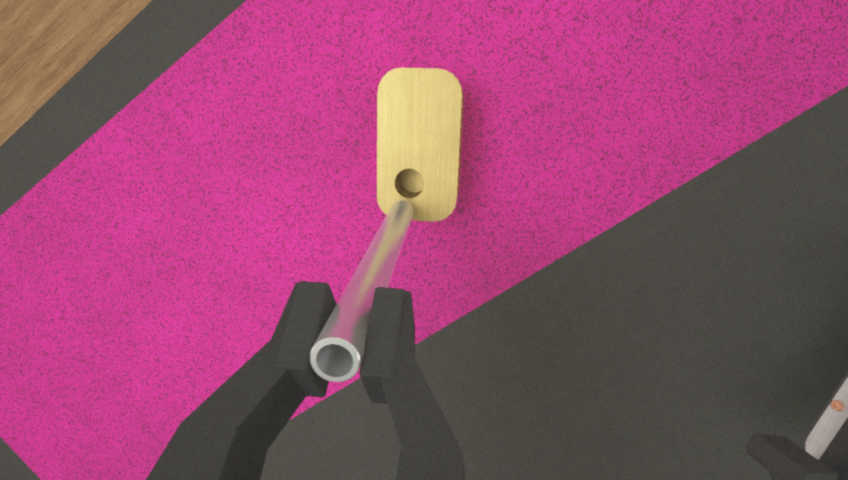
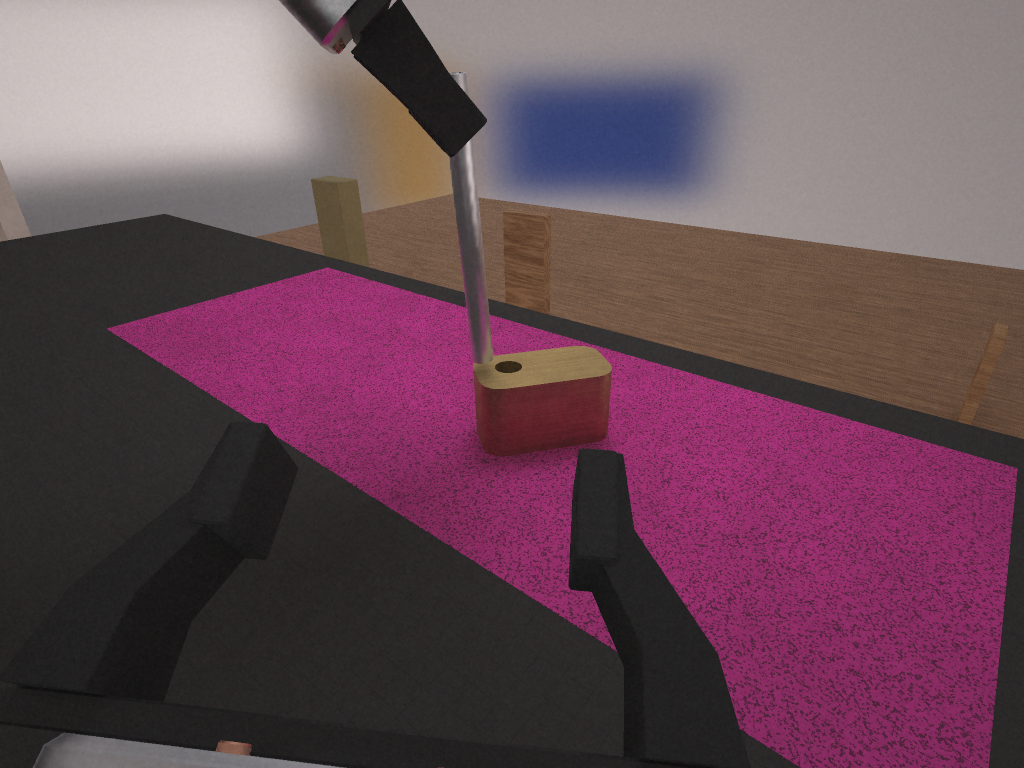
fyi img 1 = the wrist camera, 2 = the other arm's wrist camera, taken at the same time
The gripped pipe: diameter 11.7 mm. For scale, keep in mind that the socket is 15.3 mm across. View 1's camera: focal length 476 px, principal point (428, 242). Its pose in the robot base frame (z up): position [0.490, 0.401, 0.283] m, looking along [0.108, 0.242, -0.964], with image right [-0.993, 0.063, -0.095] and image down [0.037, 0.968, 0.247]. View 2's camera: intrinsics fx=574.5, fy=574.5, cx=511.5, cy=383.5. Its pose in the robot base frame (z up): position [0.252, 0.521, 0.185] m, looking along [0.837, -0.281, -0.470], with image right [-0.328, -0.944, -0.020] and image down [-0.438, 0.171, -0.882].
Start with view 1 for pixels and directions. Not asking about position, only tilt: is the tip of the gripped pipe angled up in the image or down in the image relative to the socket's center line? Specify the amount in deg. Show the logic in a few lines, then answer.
Tip at (401, 211)
50 mm back along its center line: (388, 241)
If it were straight, that would be at (383, 234)
The difference has a component of 7.0 px down in the image
At about 2.39 px/mm, that's 7.0 / 2.39 = 2.9 mm
Its rear end leans asin(2.9 / 50) = 3° that way, so its tip points up in the image
Answer: Up, 3°

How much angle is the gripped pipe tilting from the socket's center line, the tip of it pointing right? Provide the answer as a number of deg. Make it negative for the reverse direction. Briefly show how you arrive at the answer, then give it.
Tip at (401, 211)
50 mm back along its center line: (388, 241)
If it were straight, that would be at (383, 234)
The difference has a component of 4.6 px right
At about 2.43 px/mm, that's 4.6 / 2.43 = 1.9 mm
Its rear end leans asin(1.9 / 50) = 2° that way, so its tip points left
Answer: -2

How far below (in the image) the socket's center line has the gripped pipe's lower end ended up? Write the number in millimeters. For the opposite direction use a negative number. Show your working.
Tip at (401, 211), socket at (409, 183)
Gap along the axis ≈ 5.6 mm
Pushed straight in, it lands at (403, 209)
Its miss has a component of 26.3 px down in the image
Scale that way ≈ 1.93 px/mm
Offset = 26.3 / 1.93 = 13.6 mm
Answer: 13.6

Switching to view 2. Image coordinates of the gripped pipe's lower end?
(482, 358)

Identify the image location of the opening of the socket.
(508, 366)

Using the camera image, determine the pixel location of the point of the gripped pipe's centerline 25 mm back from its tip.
(478, 317)

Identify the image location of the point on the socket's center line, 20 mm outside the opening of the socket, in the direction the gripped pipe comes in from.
(507, 333)

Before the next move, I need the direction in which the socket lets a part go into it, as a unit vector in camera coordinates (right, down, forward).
[0.02, 0.88, 0.47]

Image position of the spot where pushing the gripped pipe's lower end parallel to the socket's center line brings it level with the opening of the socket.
(483, 367)

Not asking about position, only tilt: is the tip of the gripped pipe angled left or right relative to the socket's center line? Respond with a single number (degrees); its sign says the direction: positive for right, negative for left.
3

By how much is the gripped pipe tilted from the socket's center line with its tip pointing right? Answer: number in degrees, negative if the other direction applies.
3
